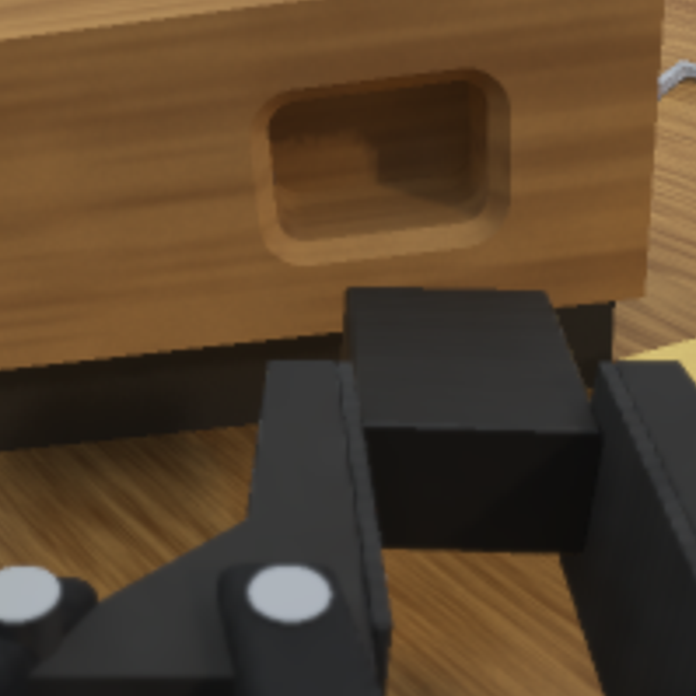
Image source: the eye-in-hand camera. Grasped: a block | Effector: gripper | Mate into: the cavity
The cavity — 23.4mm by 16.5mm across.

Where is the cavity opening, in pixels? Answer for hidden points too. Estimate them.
[381, 171]
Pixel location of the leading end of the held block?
[441, 344]
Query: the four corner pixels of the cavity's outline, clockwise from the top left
[264, 112], [490, 83], [492, 228], [281, 252]
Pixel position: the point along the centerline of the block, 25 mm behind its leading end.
[471, 490]
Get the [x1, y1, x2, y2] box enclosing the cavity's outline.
[264, 83, 492, 252]
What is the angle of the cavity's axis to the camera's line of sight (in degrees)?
25°
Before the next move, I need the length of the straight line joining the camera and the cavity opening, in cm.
14.2 cm
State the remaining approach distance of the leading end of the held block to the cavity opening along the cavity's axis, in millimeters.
26.4 mm
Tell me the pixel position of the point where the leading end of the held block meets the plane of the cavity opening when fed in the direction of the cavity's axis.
[407, 218]
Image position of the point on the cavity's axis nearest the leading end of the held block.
[411, 291]
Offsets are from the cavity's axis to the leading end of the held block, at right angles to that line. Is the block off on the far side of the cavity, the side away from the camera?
Yes
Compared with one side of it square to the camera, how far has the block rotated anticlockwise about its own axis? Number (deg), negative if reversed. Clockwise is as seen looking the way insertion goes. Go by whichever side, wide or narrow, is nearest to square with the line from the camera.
-16
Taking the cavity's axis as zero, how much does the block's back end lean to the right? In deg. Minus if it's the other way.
-1
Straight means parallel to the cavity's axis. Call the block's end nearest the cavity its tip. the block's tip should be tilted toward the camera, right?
yes
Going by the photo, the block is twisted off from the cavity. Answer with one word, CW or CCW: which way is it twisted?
CW
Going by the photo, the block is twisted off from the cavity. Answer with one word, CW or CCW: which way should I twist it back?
CCW
